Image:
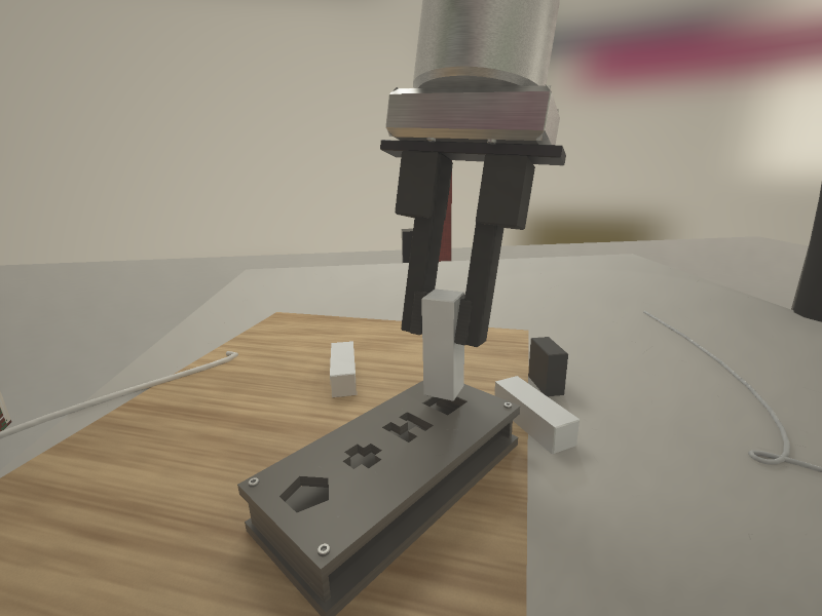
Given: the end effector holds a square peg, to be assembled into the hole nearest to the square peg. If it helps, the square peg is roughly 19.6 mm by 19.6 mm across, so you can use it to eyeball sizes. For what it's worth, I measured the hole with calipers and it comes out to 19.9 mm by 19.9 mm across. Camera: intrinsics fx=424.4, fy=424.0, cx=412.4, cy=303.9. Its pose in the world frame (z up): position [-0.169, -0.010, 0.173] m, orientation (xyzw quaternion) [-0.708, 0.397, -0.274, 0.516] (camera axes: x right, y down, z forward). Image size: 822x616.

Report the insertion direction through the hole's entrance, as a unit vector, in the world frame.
[0.00, 0.00, -1.00]

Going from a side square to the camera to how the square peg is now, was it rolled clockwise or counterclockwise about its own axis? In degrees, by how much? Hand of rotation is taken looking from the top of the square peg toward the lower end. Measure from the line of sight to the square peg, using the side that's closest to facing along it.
clockwise, 21°

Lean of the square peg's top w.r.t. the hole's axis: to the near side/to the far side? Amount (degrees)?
0°

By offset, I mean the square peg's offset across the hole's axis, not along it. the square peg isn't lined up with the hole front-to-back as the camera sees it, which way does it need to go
forward, toward the camera

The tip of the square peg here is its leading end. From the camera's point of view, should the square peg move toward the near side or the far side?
Toward the near side.

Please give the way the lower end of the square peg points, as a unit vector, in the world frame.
[0.01, 0.00, -1.00]

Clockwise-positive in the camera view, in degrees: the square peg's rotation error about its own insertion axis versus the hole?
-18°

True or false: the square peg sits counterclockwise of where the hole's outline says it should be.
True.
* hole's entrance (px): (445, 402)
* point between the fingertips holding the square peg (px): (443, 336)
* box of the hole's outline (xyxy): [422, 390, 467, 414]
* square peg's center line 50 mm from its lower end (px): (443, 316)
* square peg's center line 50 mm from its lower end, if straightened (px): (444, 316)
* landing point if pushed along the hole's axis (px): (444, 399)
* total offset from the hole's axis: 2.8 mm
